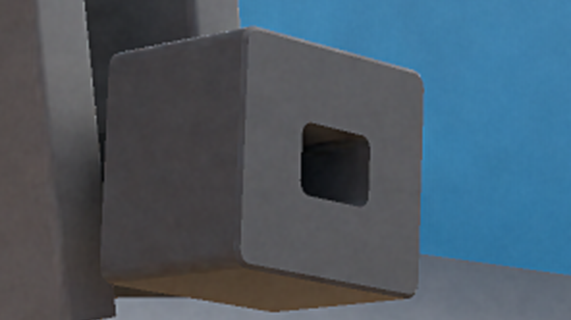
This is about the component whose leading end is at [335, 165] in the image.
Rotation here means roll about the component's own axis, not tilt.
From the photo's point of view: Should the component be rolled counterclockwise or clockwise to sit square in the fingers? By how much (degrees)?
15° counterclockwise

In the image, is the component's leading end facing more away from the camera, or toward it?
Toward

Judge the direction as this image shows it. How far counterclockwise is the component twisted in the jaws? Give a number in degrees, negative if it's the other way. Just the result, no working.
-15

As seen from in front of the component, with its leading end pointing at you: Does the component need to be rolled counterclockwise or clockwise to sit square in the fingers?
Counterclockwise

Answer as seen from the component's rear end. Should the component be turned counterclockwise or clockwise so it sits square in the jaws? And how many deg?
15° clockwise
